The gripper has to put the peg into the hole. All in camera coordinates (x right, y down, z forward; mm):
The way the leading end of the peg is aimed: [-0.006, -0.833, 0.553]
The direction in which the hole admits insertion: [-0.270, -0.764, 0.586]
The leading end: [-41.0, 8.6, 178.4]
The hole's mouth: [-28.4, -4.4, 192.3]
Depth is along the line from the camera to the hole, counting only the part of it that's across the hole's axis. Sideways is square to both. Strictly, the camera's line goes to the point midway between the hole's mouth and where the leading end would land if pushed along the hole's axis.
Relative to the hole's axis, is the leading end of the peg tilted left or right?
Right

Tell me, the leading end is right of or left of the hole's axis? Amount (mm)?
17.3 mm left

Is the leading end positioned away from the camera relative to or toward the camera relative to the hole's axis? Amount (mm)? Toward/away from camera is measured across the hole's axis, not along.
2.8 mm toward

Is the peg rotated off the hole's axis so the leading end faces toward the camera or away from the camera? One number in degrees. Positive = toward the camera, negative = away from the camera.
4.4
